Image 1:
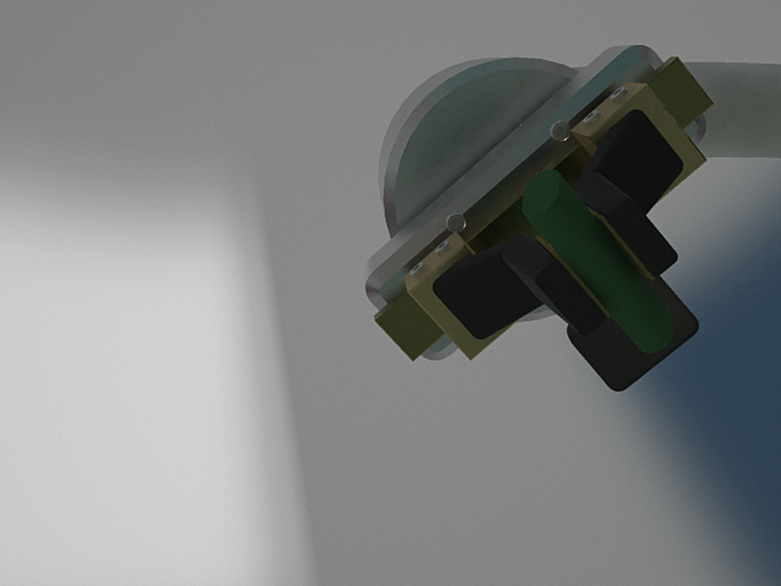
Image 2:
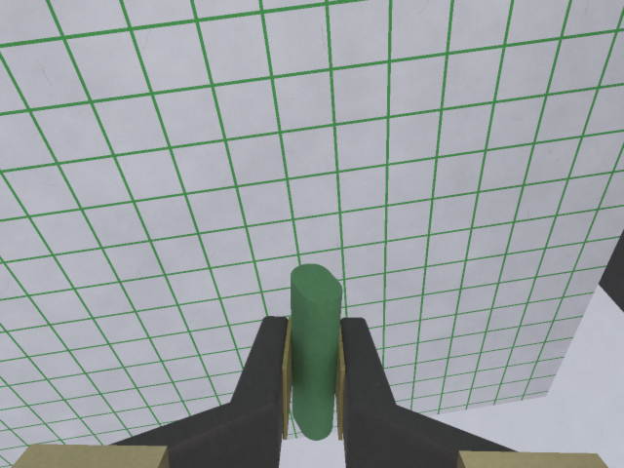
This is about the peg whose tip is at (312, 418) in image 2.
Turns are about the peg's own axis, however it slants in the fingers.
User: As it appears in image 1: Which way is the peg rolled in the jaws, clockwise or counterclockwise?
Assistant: clockwise

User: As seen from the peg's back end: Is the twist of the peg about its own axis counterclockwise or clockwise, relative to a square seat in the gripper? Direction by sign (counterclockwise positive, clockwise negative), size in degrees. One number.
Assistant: 30
